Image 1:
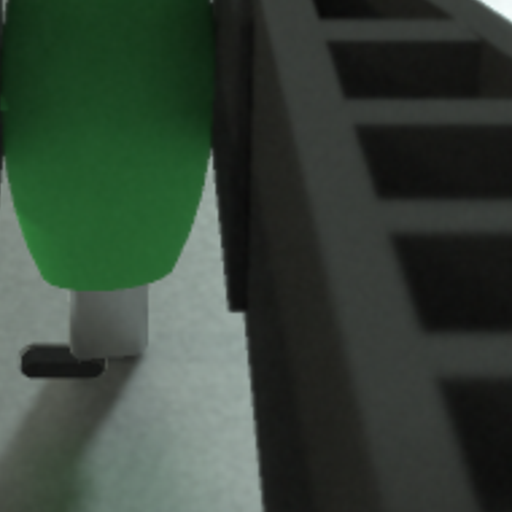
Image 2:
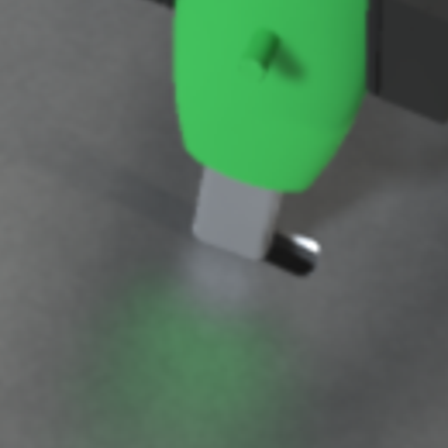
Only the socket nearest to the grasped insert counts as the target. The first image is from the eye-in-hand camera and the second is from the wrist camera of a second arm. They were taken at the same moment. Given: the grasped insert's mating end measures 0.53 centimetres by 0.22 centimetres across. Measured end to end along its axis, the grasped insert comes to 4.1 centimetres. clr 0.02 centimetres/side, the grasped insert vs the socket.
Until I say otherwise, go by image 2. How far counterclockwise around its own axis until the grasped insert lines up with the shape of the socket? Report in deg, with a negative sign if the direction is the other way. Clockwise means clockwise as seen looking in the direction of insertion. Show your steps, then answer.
Across its bottom, its midline runs from (194, 225) to (267, 252)
Matched to the socket, that would run from (196, 222) to (266, 255)
So it's rolled about 6° counterclockwise
Answer: -6
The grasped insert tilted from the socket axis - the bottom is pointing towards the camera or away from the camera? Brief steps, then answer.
If it were straight, the grasped insert would be seen about 34° from end-on
It's seen about 38° from end-on
Its back end leans 38 - 34 = 4° away from the camera, so its bottom points towards the camera
Answer: Towards
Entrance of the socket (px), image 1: (62, 360)
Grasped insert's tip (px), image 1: (108, 344)
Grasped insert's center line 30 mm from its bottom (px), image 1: (108, 43)
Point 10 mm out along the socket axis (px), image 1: (57, 262)
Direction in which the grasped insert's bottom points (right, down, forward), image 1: [0.00, 0.71, 0.70]
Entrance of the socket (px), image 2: (278, 247)
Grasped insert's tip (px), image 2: (230, 238)
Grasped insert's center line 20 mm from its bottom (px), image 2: (272, 44)
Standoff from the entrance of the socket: 0.2 mm
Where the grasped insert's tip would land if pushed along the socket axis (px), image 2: (230, 240)
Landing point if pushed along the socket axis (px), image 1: (108, 346)
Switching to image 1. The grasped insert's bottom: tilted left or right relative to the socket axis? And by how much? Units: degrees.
Left, 1 degree
